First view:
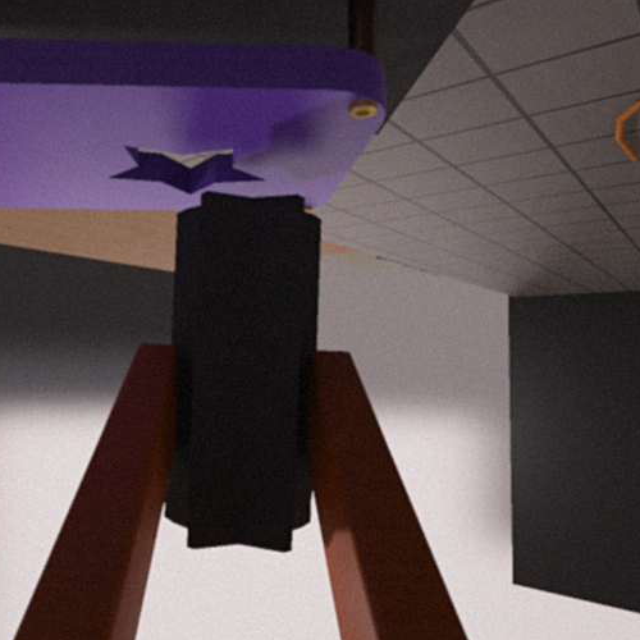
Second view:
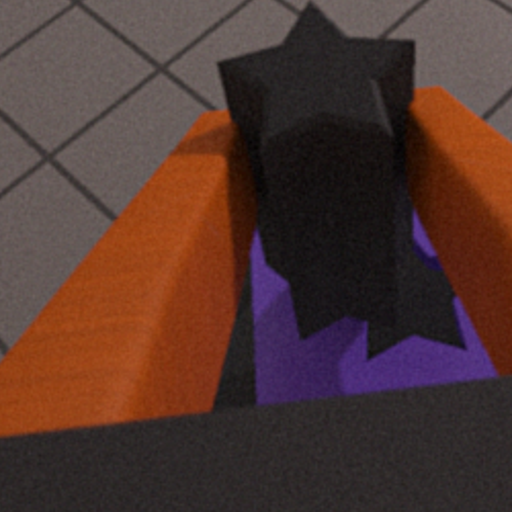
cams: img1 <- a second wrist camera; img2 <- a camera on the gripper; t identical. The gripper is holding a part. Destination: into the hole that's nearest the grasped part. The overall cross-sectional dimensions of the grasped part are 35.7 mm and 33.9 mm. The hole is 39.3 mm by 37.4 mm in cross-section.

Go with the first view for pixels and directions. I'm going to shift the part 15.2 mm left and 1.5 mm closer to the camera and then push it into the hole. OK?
Yes. It's already straight, so go ahead.
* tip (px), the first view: [250, 206]
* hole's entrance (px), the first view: [186, 171]
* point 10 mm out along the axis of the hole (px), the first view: [185, 213]
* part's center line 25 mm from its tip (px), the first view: [246, 311]
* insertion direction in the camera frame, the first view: [0.01, -1.00, 0.05]
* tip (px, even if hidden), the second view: [342, 279]
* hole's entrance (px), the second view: [407, 292]
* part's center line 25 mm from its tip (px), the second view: [335, 224]
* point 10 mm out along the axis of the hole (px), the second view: [406, 273]
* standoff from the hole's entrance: 7.7 mm
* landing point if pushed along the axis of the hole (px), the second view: [344, 293]
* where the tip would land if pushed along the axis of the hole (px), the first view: [250, 174]
